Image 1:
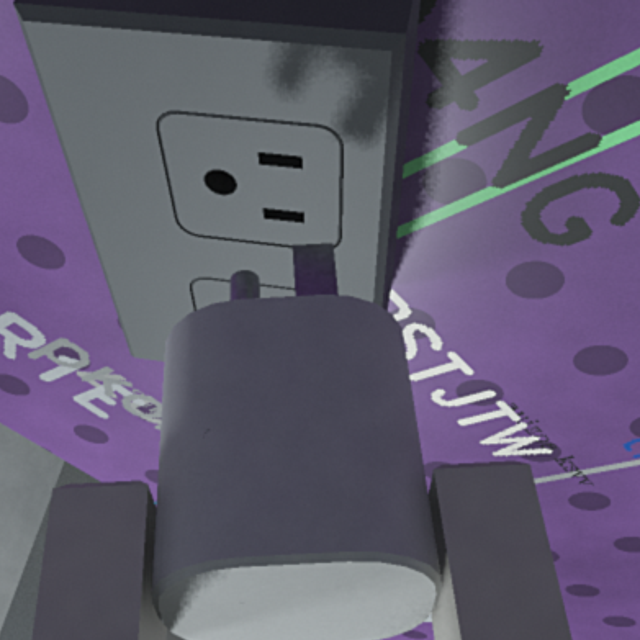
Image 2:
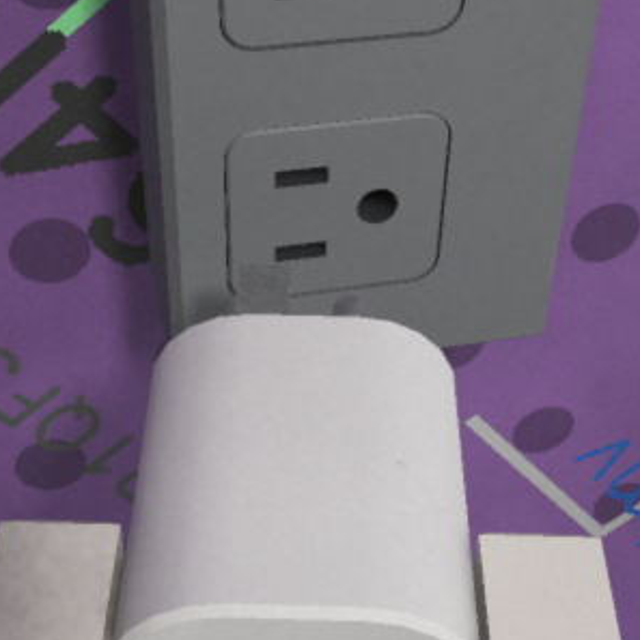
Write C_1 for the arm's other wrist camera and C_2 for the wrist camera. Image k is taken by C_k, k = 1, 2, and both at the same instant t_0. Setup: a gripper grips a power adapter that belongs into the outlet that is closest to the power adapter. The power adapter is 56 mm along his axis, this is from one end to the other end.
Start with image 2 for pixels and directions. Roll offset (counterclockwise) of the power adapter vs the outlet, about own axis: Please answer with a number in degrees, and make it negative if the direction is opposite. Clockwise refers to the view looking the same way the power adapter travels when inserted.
0

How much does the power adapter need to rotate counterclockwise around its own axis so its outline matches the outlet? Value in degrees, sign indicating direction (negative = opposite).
0

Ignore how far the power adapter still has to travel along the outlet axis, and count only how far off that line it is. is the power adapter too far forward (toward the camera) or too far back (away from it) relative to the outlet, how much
too far forward, 2.6 mm

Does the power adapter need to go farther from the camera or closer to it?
Farther from the camera, by 2.6 mm.

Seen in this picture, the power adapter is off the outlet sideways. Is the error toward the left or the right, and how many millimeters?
Toward the left, 8.4 mm

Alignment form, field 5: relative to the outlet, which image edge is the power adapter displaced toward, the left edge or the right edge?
Left edge
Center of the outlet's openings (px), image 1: (253, 185)
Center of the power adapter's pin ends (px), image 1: (281, 276)
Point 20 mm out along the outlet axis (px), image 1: (227, 272)
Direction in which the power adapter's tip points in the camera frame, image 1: [-0.04, -0.82, 0.58]
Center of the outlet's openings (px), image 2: (337, 211)
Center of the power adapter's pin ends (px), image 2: (305, 305)
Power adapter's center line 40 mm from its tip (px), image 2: (298, 563)
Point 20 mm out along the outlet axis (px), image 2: (373, 299)
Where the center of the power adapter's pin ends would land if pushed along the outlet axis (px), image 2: (275, 218)
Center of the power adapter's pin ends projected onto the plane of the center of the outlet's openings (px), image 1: (303, 191)
